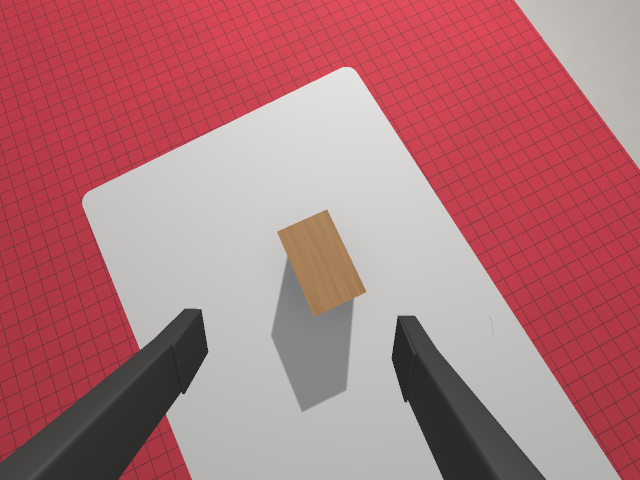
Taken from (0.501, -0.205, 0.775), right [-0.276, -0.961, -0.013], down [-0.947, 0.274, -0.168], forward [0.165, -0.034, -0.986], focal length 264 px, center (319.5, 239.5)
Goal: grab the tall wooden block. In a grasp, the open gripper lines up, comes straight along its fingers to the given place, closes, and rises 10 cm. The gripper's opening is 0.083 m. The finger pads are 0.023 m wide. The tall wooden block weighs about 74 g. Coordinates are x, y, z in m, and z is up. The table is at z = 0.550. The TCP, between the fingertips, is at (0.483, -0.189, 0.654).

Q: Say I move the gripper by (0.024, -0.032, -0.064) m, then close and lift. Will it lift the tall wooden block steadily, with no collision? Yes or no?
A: Yes

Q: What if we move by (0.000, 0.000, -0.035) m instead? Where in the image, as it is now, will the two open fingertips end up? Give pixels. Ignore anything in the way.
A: (232, 320) and (378, 325)

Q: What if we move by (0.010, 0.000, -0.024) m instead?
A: (221, 305) and (376, 310)

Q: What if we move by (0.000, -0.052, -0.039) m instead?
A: (319, 294) and (460, 298)

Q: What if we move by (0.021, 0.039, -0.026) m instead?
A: (148, 305) and (300, 310)

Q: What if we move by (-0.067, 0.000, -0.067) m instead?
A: (271, 418) and (400, 423)

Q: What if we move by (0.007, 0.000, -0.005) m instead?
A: (206, 313) and (386, 319)

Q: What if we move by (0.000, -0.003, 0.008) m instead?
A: (203, 332) and (406, 339)
